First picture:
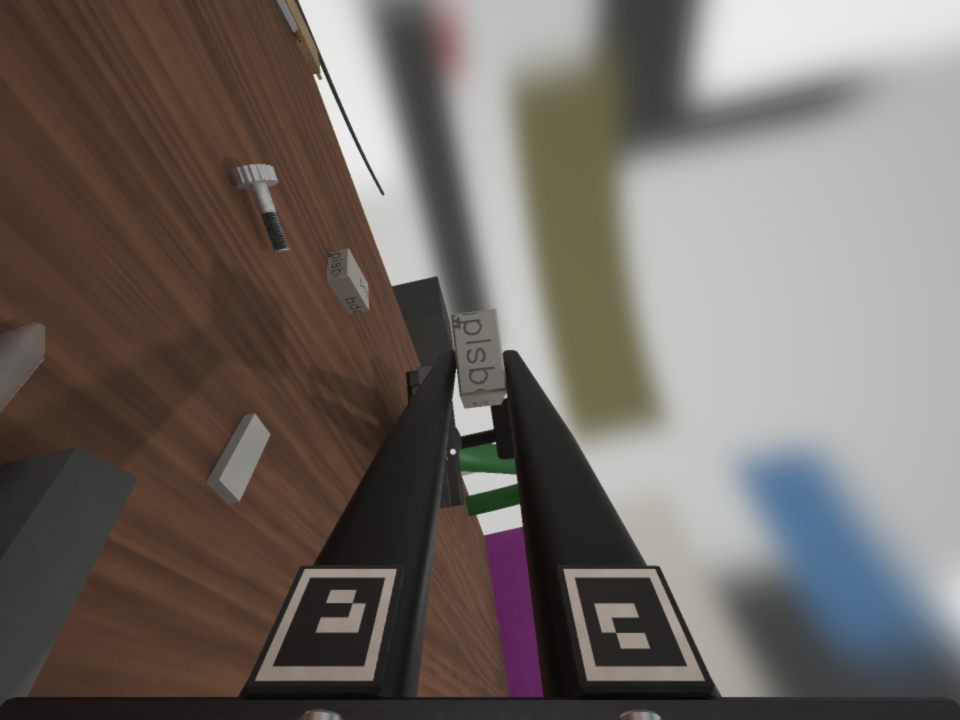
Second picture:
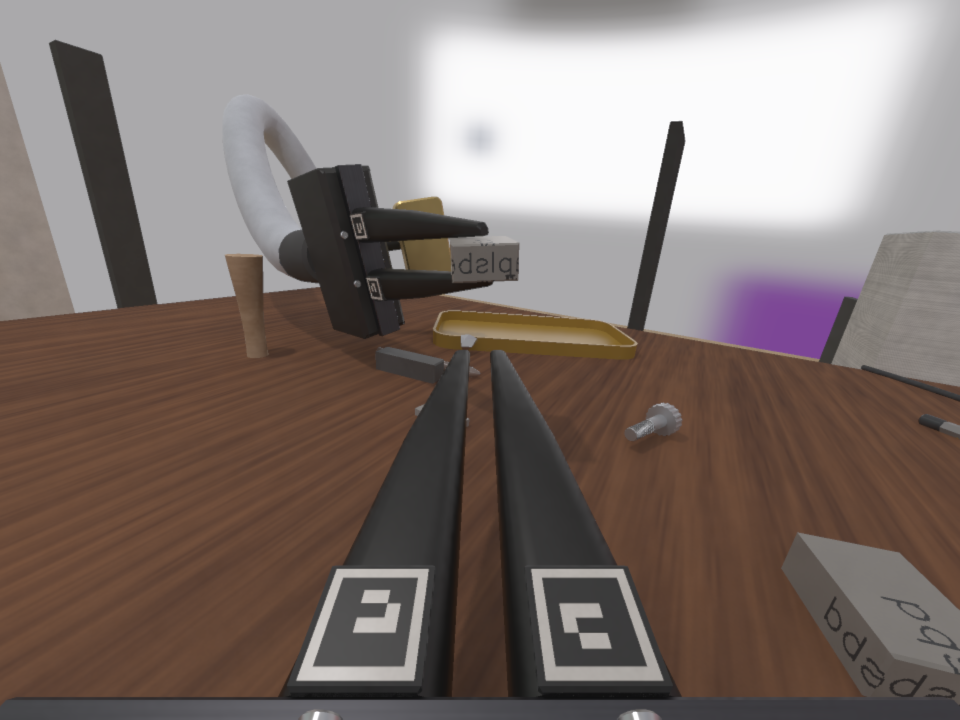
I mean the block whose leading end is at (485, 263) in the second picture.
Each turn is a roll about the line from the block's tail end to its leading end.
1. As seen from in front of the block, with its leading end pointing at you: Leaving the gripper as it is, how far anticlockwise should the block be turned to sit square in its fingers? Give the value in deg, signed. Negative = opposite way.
7
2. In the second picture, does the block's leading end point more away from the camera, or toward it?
toward
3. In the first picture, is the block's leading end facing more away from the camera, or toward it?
away
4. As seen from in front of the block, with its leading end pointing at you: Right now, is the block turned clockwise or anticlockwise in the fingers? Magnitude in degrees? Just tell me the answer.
clockwise, 7°
